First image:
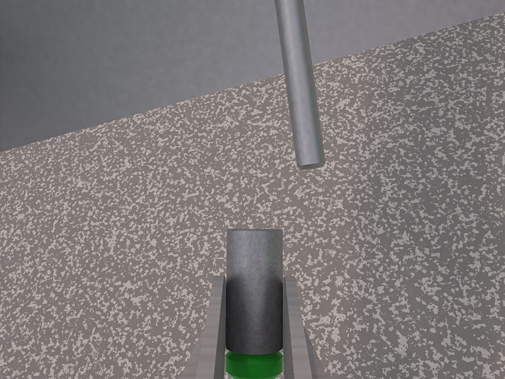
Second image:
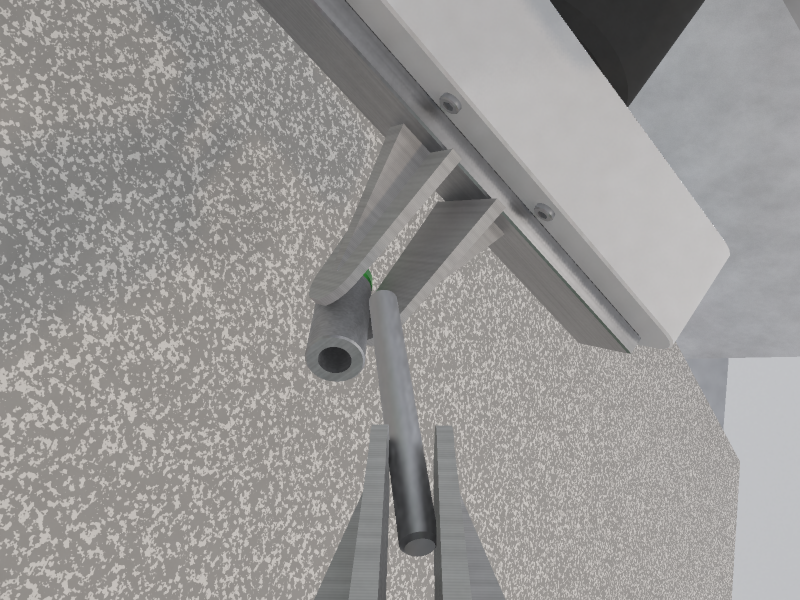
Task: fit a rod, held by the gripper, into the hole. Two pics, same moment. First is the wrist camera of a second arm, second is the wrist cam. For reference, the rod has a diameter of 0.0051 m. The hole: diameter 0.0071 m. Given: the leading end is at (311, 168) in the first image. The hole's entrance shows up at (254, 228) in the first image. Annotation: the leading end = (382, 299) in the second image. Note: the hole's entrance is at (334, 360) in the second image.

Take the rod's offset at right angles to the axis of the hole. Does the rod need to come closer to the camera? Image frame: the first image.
No.

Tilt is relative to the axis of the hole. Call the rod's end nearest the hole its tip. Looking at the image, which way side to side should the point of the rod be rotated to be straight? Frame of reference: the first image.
Left

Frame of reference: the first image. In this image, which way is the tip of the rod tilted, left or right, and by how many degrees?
Right, 8 degrees

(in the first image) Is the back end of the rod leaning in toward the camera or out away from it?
toward

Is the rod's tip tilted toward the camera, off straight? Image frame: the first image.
No.
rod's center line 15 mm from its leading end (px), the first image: (300, 84)
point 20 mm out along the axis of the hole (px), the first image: (255, 141)
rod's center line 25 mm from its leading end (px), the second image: (397, 401)
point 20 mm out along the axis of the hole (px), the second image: (324, 428)
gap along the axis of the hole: 0.011 m
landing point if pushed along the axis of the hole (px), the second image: (385, 267)
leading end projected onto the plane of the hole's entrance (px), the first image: (312, 229)
